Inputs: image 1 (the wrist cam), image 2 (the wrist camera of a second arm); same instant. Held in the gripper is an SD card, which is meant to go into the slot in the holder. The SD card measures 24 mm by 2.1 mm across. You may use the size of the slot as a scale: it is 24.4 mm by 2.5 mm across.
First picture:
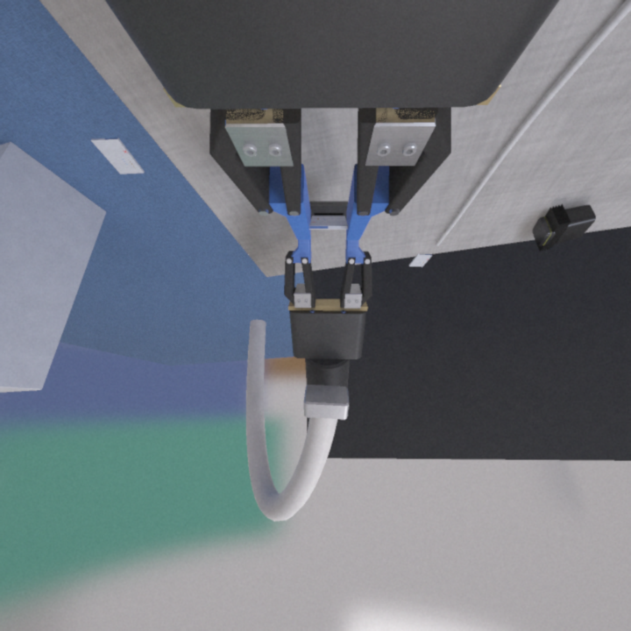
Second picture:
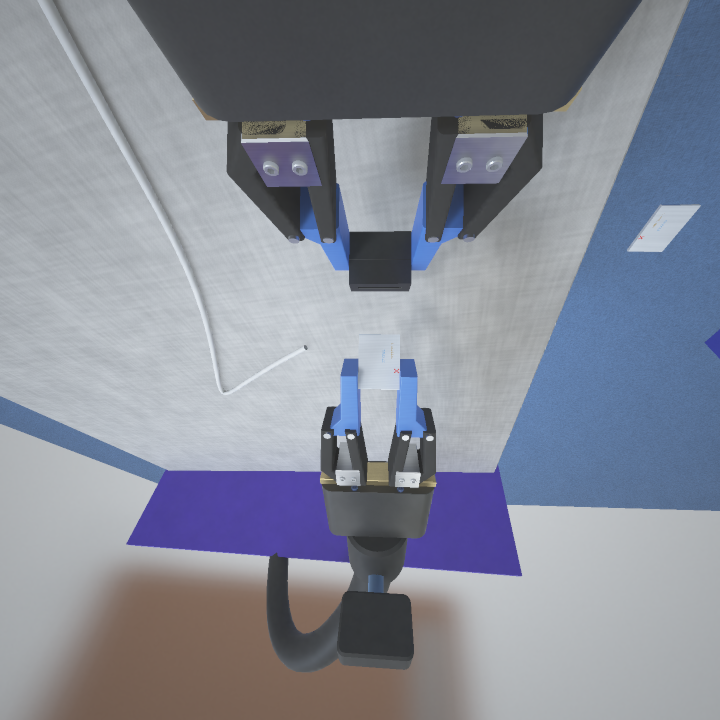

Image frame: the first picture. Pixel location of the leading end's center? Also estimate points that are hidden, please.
(328, 217)
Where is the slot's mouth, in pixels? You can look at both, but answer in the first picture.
(328, 214)
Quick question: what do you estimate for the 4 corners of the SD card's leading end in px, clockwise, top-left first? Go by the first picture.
(312, 216), (344, 216), (344, 219), (312, 219)
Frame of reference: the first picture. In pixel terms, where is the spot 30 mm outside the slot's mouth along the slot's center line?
(328, 222)
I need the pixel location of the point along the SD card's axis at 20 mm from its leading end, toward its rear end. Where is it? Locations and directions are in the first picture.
(328, 223)
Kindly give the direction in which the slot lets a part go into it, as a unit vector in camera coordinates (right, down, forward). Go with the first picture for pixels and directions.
[0.02, -0.56, 0.83]
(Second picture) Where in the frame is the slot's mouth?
(379, 287)
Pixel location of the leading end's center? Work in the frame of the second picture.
(379, 334)
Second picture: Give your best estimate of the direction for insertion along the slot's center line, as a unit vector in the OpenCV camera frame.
[0.01, -1.00, 0.04]
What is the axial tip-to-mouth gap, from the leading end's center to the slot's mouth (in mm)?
27 mm
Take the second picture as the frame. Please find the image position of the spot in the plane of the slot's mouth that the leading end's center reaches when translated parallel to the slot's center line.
(379, 289)
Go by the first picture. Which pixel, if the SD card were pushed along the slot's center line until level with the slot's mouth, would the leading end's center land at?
(328, 211)
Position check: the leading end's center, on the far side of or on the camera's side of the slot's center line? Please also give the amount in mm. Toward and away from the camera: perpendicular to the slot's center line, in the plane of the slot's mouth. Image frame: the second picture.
far side, 3 mm
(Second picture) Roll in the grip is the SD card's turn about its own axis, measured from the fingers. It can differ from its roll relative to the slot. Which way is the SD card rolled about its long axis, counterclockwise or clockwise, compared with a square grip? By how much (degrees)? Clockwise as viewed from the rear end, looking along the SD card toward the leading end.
0°
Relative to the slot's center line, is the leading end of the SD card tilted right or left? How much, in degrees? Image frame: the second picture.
0°
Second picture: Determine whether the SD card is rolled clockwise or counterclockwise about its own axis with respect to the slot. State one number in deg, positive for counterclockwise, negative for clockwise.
0
